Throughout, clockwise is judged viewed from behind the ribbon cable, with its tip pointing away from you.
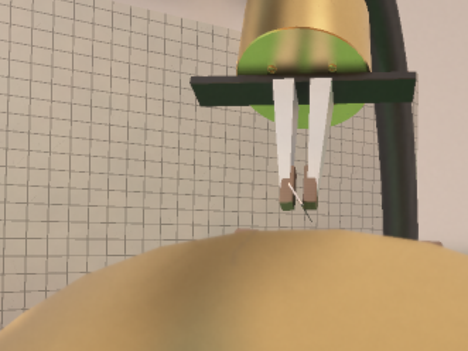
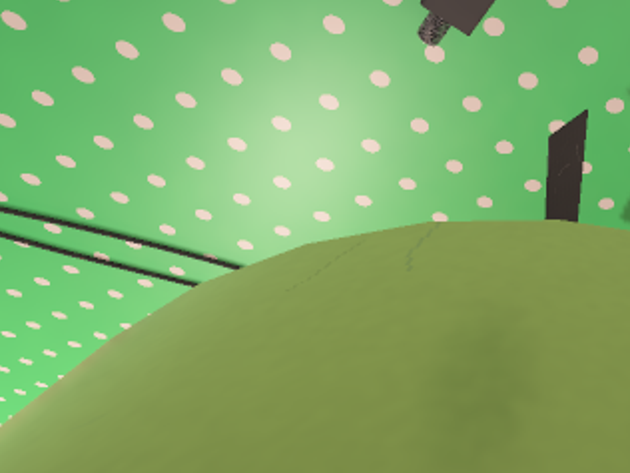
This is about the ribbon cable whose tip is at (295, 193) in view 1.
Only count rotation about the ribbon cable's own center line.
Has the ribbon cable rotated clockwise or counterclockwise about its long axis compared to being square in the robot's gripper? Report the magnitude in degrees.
clockwise, 32°

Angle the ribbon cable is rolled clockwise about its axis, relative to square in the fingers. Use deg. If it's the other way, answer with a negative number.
32

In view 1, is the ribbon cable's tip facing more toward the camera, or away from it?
toward
